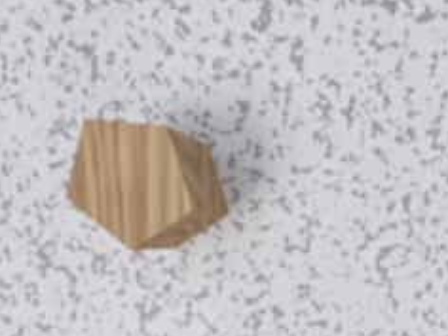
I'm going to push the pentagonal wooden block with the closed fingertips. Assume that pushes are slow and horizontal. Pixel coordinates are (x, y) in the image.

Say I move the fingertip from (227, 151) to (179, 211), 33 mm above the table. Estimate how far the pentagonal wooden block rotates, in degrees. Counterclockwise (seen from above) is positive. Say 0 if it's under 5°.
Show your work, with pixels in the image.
In the image, it goes mostly down.
The center of mass is at (154, 186). Projected to the push's height, it's at (141, 184).
The push's line passes right of the center of mass.
Pushing down, right of the center of mass, turns it clockwise.
Answer: -33
